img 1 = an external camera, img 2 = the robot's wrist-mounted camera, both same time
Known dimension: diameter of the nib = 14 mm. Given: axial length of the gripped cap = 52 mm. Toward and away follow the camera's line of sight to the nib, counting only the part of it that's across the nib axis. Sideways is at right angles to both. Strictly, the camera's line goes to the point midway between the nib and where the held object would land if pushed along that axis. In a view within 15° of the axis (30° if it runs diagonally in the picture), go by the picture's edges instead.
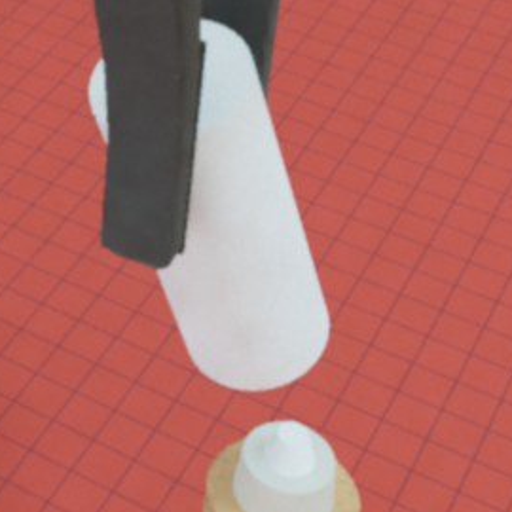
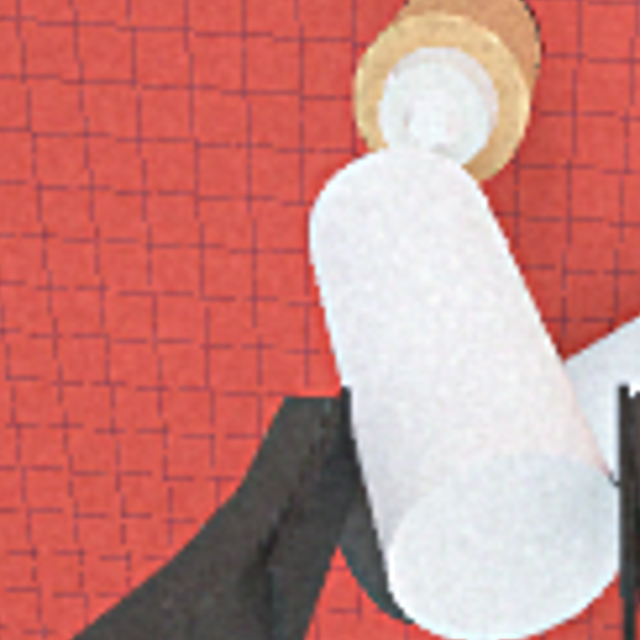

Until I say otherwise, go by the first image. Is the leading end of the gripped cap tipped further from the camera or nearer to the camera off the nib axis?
further

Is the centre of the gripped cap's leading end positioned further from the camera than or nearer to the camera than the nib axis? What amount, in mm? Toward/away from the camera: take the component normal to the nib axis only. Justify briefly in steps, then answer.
The first image: leading end at (256, 329), nib at (292, 433)
The second image: leading end at (400, 231), nib at (428, 128)
Let g be the gap along the axis, d the offset away from the first image's camera, and s the offset to the right in the first image
s ≈ -6.9 mm
In the first image it looks 12.4 mm out along the axis: 0.68 g + 0.74 d + 0.02 s = 12.4
In the second image it looks 2.0 mm across the axis (right is positive): -0.75 d - 0.66 s = 2.0
Solving: g = 14.7 mm, d = 3.4 mm
Answer: further, 3.4 mm

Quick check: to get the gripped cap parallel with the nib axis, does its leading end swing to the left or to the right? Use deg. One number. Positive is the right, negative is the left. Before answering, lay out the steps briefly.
Leading end at (256, 329)
30 mm back along its center line: (209, 193)
If it were straight, that would be at (281, 159)
The difference has a component of 64.5 px to the left
At about 8.18 px/mm, that's 64.5 / 8.18 = 7.9 mm
Its back end leans asin(7.9 / 30) = 15° that way, so its leading end points to the right
Answer: -15

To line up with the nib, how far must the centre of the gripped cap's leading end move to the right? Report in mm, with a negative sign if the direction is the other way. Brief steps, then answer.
Leading end at (256, 329), nib at (292, 433)
Gap along the axis ≈ 14.8 mm
Pushed straight on, it lands at (245, 404)
Its miss has a component of 51.1 px to the left
Scale that way ≈ 7.42 px/mm
Offset = 51.1 / 7.42 = 6.9 mm
Answer: 6.9
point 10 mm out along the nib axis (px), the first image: (301, 383)
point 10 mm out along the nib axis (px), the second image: (418, 150)
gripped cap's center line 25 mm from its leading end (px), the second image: (445, 362)
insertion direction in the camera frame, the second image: [0.01, -0.43, 0.90]
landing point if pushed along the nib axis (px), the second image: (417, 193)

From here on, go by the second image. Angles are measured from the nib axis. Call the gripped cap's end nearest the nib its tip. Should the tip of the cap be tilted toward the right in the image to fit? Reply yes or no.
yes

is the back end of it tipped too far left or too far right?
right
